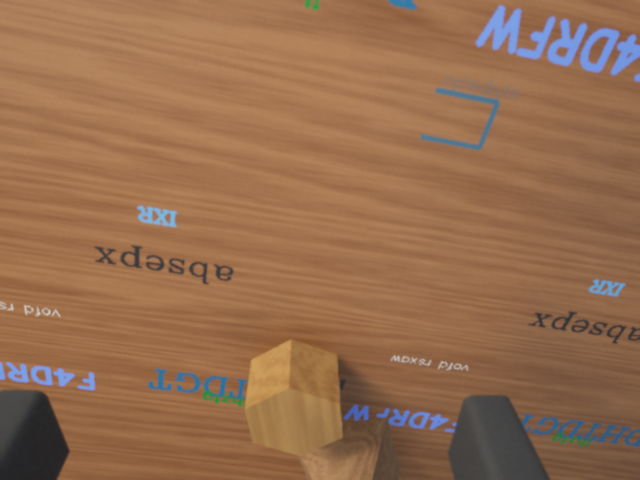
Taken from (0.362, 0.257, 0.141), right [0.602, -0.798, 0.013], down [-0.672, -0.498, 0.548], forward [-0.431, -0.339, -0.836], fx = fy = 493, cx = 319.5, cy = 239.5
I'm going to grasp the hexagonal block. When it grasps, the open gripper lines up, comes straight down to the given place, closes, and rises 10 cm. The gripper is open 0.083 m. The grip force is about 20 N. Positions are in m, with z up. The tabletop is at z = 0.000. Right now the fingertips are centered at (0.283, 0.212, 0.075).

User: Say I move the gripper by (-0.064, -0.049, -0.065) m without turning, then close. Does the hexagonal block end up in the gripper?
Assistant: Yes
